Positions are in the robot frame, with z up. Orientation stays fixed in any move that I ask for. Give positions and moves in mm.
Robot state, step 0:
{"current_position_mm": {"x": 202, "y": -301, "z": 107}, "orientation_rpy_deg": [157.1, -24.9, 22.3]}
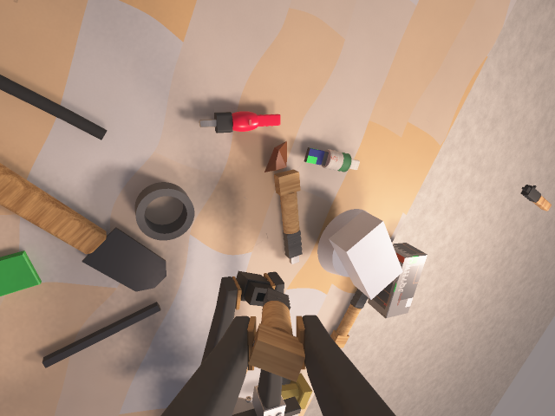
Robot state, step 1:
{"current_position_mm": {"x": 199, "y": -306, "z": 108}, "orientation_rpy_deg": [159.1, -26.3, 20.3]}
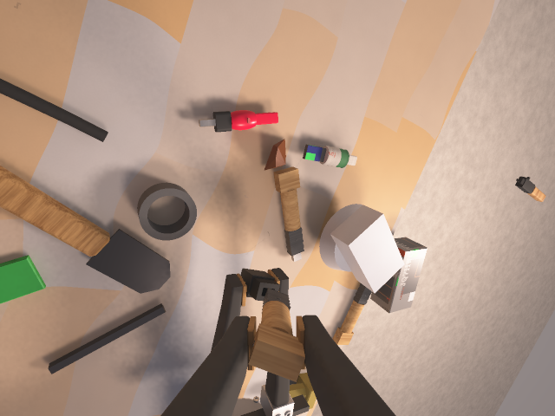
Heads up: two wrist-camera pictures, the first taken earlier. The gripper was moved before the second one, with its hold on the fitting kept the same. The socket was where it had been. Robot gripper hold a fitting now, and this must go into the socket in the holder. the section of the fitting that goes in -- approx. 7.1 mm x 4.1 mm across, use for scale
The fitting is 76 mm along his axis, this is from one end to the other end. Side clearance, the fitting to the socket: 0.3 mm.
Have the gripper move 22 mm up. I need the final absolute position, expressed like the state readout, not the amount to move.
{"x": 199, "y": -306, "z": 130}

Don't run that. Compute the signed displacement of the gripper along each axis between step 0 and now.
{"x": -3, "y": -5, "z": 1}
